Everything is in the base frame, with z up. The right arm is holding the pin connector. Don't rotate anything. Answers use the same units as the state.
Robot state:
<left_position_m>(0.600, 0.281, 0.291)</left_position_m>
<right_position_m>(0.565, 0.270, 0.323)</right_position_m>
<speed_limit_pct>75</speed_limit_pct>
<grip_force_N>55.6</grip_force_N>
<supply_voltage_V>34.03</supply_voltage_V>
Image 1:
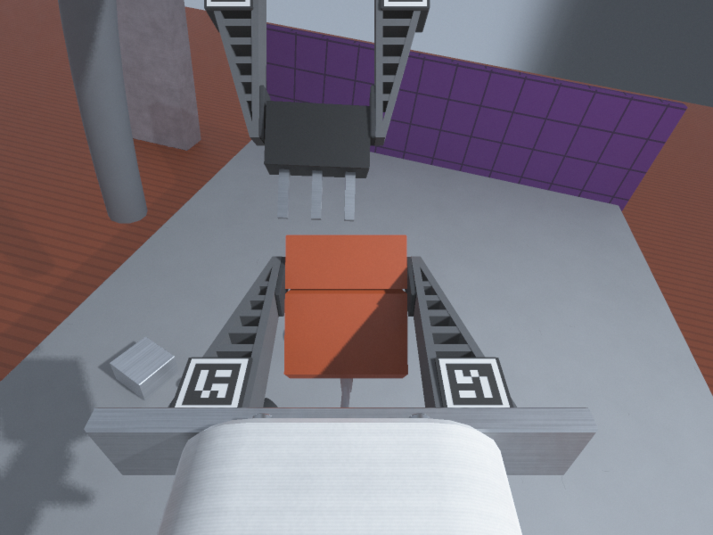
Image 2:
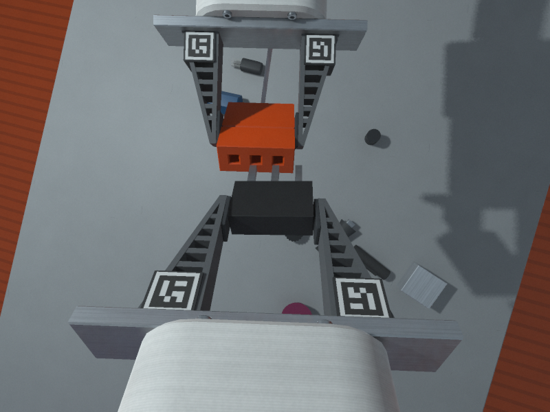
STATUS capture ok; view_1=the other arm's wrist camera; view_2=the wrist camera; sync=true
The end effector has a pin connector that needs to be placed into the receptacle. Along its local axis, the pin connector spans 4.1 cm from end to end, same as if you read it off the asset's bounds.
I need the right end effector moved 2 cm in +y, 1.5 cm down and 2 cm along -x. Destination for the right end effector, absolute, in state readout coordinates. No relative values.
(0.545, 0.290, 0.308)
